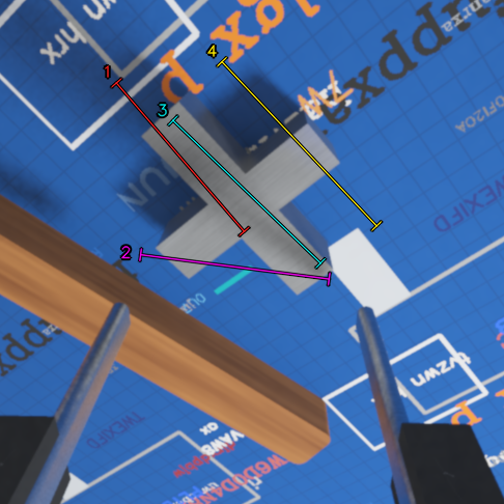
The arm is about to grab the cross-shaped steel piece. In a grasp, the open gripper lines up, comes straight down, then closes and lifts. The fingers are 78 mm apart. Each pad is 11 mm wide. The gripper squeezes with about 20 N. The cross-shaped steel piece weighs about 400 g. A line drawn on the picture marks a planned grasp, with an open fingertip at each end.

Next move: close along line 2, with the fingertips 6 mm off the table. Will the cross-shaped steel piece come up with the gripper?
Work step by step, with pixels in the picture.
Open fingertips: (140, 254) and (329, 278)
Way in: clear.
The fingers overlap it by 16 mm from their tips.
They only catch its edge, so the first finger pushes it aside.
Answer: No.
